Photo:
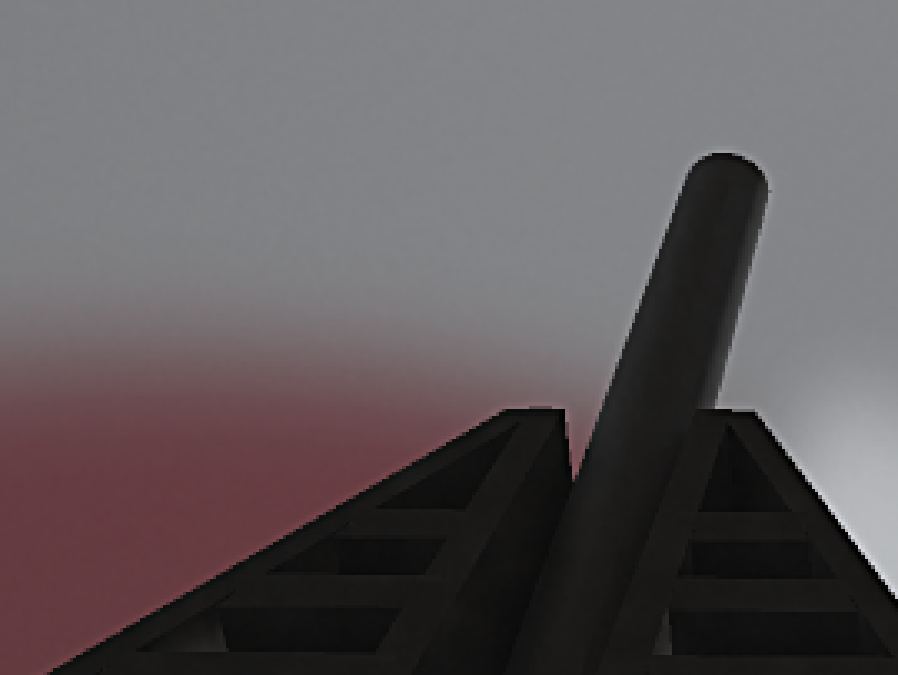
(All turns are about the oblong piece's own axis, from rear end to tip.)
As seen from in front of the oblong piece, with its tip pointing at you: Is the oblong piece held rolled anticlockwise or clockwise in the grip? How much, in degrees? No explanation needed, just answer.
anticlockwise, 21°
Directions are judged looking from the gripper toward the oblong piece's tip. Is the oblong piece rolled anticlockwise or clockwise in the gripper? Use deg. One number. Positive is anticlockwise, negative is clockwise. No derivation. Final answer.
-21
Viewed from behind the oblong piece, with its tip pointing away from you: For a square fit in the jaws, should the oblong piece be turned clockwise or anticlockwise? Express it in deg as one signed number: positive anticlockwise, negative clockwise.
21
